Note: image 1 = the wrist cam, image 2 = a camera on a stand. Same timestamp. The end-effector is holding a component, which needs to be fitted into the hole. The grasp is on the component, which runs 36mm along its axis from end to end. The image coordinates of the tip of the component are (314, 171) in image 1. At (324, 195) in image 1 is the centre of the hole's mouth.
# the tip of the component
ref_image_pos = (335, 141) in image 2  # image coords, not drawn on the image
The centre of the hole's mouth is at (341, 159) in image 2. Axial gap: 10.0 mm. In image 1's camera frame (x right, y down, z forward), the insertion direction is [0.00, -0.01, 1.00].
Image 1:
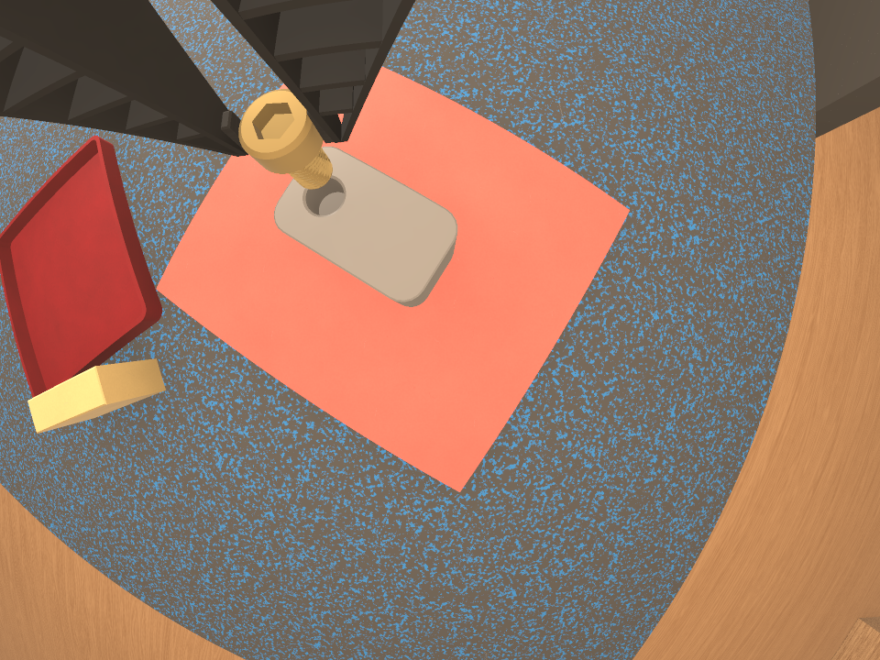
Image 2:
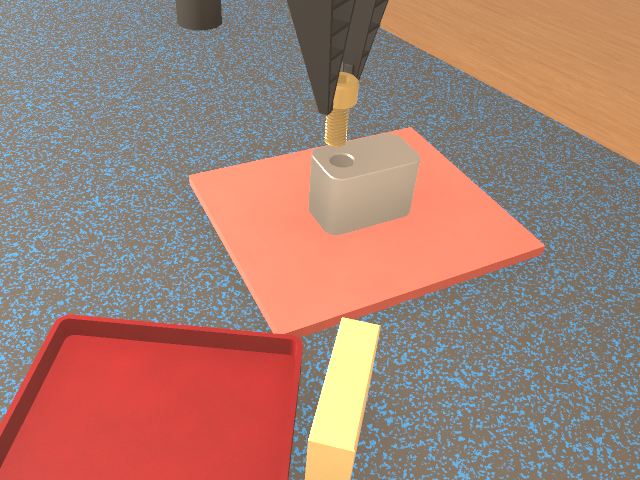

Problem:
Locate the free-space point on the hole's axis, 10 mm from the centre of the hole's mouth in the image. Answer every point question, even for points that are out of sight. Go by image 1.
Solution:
(315, 186)

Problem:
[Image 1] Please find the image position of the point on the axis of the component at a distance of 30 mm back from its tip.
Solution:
(281, 131)

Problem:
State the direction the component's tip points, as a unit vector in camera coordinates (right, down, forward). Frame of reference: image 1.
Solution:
[0.00, -0.01, 1.00]

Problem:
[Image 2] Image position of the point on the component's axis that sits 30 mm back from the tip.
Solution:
(339, 90)

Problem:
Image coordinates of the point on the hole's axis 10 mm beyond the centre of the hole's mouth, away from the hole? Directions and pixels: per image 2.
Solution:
(343, 143)

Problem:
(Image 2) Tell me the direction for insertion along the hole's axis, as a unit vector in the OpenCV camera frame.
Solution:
[-0.06, 0.76, 0.65]

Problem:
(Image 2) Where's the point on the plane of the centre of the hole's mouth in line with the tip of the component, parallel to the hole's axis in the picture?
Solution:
(333, 157)

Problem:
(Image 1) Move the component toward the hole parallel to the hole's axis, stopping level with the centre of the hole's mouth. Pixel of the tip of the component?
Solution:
(323, 182)

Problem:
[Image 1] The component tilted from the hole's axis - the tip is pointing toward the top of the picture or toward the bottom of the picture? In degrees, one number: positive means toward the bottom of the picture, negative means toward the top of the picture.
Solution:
0

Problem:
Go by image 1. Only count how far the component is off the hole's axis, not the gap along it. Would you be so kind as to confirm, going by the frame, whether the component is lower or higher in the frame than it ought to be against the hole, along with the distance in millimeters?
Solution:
Higher, 4.7 mm

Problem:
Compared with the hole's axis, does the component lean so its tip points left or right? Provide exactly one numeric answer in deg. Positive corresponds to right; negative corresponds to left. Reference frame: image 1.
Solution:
0

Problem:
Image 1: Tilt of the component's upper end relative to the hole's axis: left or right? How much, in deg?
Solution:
0°

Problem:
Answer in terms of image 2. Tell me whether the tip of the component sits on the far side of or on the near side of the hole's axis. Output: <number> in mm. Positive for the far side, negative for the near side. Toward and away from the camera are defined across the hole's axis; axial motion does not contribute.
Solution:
1.6

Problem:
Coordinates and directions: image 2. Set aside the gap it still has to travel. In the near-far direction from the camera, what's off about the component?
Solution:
It's too far from the camera.
